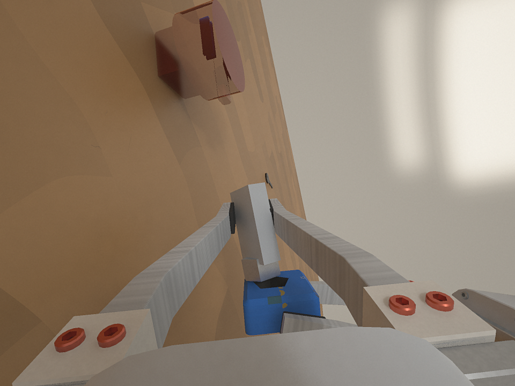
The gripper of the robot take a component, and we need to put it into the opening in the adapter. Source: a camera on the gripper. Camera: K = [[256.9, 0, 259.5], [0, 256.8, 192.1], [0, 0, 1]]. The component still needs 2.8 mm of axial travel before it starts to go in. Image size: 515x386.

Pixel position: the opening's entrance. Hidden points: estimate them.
[271, 281]

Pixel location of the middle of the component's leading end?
[263, 276]

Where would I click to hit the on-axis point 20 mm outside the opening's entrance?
[268, 246]

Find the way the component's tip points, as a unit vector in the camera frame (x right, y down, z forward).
[0.20, 0.98, -0.08]

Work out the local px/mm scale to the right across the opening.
1.8

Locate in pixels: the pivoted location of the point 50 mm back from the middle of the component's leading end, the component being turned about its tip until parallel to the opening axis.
[256, 189]

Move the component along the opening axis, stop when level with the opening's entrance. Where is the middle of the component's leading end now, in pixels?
[264, 281]

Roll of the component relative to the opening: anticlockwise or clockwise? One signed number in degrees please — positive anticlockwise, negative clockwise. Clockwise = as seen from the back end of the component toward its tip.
25

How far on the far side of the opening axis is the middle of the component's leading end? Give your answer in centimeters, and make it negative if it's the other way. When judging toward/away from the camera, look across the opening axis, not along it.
0.18

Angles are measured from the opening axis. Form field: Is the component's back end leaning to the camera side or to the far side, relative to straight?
The back end leans 4° to the far side.
